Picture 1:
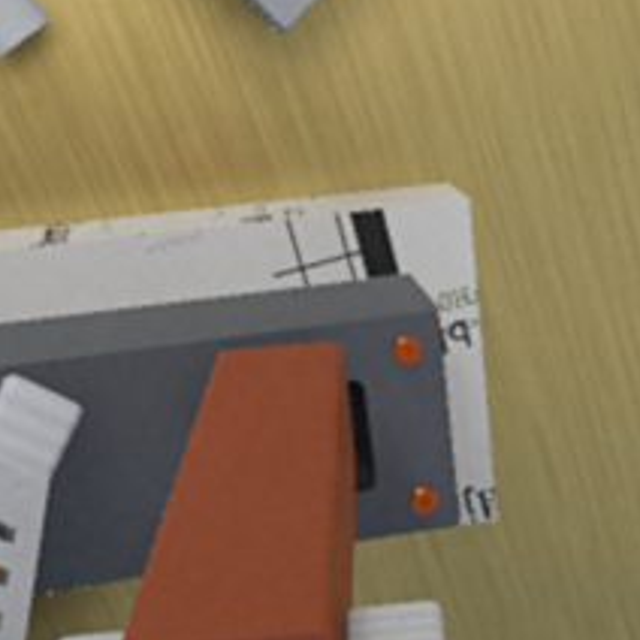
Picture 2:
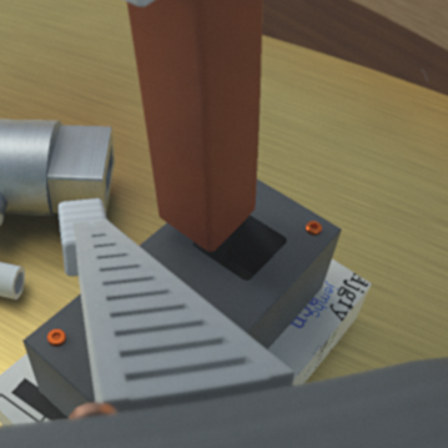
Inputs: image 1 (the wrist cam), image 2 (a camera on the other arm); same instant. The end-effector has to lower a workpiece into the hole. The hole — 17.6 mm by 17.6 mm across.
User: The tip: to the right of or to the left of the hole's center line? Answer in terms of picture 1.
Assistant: Left

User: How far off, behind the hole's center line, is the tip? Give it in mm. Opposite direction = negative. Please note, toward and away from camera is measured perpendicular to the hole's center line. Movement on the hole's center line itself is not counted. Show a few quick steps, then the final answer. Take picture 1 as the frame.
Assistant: Picture 1: tip at (287, 405), hole at (312, 443)
Picture 2: tip at (207, 211), hole at (240, 241)
Let g be the gap along the axis, d the offset away from picture 1's camera, and s the offset to the right in picture 1
s ≈ -1.8 mm
In picture 1 it looks -6.1 mm out along the axis: 0.33 g + 0.95 d + 0.01 s = -6.1
In picture 2 it looks 6.1 mm out along the axis: 0.65 g - 0.28 d + 0.71 s = 6.1
Solving: g = 7.5 mm, d = -9.0 mm
So: -9.0

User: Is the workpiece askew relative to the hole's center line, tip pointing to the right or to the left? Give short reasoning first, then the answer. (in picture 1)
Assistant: Tip at (287, 405)
50 mm back along its center line: (265, 547)
If it were straight, that would be at (327, 538)
The difference has a component of 61.6 px to the left
At about 9.37 px/mm, that's 61.6 / 9.37 = 6.6 mm
Its rear end leans asin(6.6 / 50) = 8° that way, so its tip points to the right
So: Right
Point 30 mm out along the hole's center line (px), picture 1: (336, 515)
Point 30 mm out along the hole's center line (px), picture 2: (253, 149)
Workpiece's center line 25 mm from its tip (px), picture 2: (203, 138)
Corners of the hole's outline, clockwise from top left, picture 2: (189, 243), (233, 204), (289, 239), (247, 282)
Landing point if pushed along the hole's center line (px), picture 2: (205, 231)
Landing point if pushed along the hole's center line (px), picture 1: (282, 391)

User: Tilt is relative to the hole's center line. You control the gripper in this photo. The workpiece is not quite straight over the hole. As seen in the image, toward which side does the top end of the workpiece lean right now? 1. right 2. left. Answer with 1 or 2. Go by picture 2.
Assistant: 2

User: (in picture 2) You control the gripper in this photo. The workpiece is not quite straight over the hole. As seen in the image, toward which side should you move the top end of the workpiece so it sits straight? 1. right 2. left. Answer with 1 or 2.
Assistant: 1
